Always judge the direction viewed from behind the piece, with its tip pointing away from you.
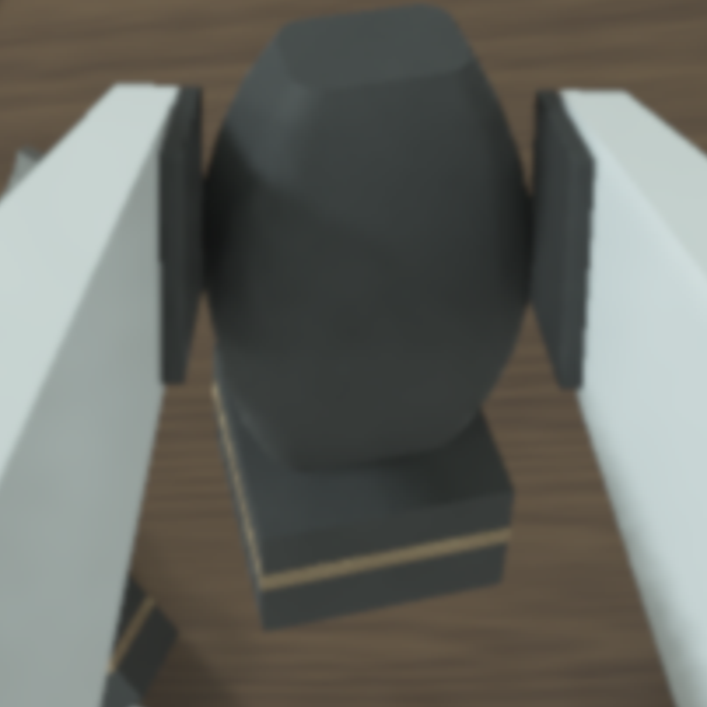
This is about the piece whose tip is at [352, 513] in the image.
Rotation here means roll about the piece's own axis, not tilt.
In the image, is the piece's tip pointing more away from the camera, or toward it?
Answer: Away

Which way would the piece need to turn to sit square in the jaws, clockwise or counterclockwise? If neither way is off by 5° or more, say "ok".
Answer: Clockwise
